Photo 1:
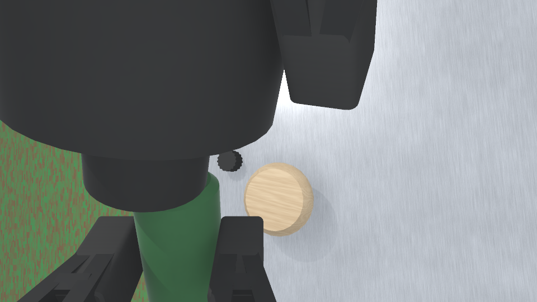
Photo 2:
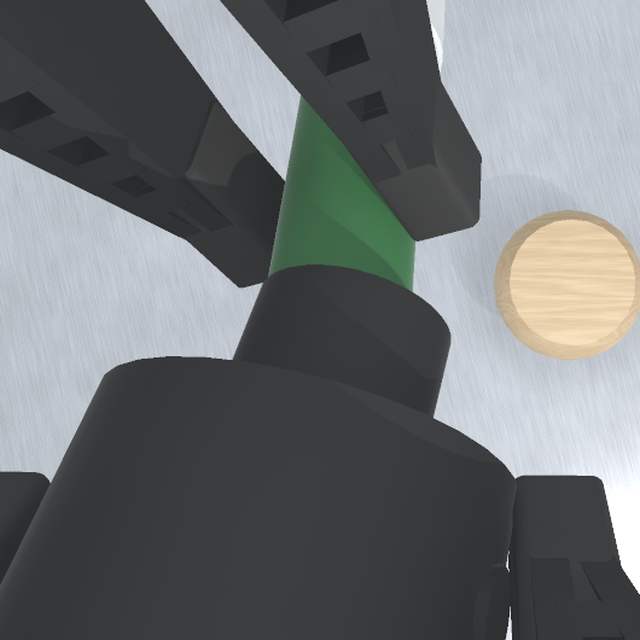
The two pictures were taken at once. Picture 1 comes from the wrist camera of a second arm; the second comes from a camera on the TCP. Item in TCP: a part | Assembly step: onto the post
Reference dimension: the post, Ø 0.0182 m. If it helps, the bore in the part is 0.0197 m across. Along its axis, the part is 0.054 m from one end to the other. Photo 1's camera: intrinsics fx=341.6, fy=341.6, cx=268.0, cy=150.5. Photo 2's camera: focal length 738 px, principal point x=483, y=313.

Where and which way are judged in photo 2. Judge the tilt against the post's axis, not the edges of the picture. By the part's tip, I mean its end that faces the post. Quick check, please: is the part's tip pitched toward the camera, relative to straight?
Yes
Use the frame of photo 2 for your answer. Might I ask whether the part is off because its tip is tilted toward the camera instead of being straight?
Yes
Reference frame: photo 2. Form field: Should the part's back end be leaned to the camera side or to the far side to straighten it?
The back end should be leaned 2° to the camera side.
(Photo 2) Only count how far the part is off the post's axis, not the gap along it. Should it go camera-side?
No.
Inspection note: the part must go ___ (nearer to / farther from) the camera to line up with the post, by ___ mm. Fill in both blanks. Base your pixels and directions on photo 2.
Farther from, 4.5 mm
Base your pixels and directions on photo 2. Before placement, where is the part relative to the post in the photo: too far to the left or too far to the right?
It's too far to the right.
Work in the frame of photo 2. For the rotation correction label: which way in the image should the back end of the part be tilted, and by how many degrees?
Right, 10°
